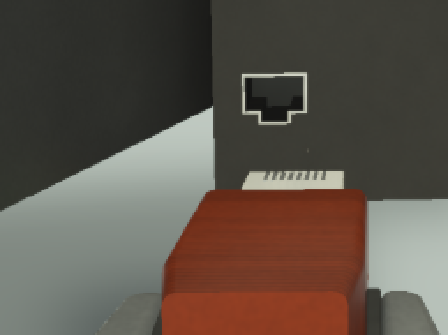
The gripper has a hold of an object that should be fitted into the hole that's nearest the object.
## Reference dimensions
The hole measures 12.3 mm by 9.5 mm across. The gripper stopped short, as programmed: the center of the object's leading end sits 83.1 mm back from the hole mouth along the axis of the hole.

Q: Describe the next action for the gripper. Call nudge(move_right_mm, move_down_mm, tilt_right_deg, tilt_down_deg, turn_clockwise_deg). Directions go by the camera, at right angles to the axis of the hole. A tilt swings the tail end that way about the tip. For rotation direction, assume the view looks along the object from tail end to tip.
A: nudge(-9.0, 3.9, 2, 0, 0)
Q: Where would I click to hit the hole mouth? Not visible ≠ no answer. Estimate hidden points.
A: (274, 93)
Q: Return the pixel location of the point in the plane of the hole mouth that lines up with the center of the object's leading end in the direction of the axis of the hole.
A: (318, 74)
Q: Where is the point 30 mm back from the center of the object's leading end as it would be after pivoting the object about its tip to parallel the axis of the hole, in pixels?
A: (280, 294)
